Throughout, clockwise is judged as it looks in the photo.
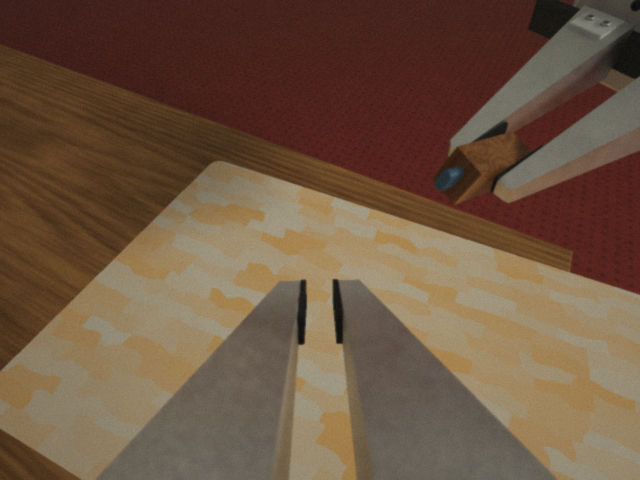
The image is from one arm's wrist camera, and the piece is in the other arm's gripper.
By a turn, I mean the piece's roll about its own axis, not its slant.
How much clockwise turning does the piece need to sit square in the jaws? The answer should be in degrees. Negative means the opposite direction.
-11.6

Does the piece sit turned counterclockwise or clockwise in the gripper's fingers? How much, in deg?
Clockwise, 11.6°
